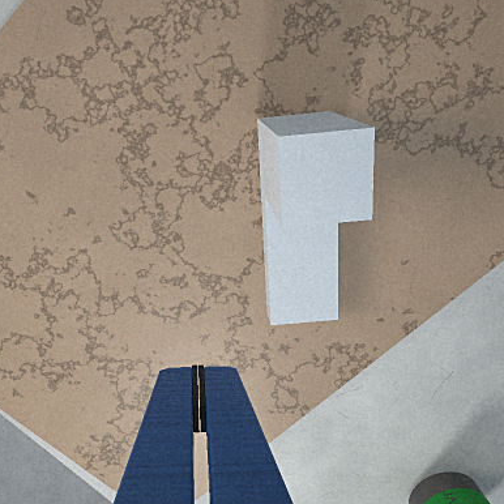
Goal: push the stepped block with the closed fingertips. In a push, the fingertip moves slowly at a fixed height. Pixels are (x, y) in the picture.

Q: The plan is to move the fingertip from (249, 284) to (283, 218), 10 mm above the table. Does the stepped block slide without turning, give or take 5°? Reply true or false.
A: false
